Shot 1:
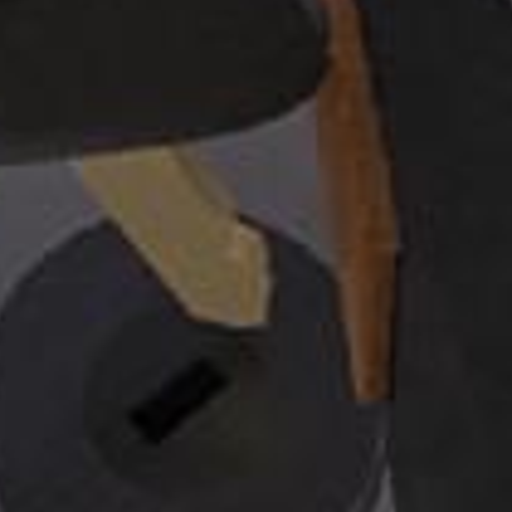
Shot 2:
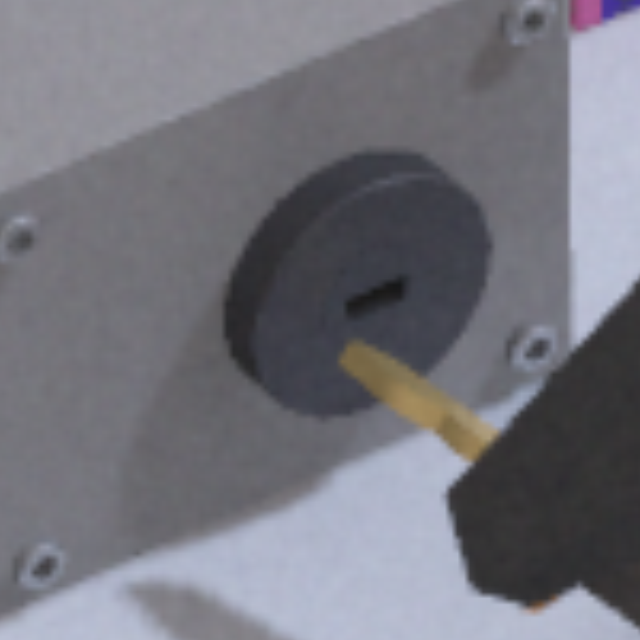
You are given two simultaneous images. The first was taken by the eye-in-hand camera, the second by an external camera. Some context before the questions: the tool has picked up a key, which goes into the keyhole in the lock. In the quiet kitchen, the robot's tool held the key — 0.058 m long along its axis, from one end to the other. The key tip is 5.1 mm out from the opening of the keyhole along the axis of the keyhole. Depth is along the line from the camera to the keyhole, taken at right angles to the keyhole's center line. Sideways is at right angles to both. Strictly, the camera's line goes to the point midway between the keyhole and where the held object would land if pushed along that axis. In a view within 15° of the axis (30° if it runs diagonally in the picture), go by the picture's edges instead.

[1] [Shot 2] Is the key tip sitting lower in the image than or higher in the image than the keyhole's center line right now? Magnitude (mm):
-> lower, 5.4 mm
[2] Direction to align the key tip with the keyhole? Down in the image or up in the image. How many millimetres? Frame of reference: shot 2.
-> up, 5.4 mm
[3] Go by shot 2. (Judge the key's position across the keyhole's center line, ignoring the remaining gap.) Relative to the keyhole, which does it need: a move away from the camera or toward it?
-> away
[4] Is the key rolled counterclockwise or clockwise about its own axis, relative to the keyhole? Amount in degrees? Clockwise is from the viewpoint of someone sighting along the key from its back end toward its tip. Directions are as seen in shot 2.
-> clockwise, 37.1°
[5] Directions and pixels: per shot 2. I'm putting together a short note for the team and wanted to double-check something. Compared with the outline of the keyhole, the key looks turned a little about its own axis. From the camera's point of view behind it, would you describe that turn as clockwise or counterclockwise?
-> Clockwise
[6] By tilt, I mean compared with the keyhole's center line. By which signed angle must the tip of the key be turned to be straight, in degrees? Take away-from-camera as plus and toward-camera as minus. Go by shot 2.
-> +9.7°
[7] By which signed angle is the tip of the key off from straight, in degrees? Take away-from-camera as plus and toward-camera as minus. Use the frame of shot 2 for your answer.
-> -9.7°
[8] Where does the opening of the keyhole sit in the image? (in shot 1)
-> (177, 399)
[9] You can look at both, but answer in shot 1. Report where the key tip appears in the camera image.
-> (251, 306)
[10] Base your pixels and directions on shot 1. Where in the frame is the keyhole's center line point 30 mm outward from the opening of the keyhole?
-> (134, 220)
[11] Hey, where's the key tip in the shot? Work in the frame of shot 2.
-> (349, 353)
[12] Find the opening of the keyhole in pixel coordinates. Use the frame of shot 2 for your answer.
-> (375, 299)
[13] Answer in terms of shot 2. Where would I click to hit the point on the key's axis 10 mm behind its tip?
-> (430, 409)
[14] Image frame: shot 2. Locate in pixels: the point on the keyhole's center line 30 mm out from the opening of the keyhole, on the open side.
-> (581, 468)
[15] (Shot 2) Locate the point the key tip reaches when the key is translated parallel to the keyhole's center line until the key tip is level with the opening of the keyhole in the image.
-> (316, 325)
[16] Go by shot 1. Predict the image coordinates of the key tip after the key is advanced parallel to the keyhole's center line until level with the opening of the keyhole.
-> (255, 334)
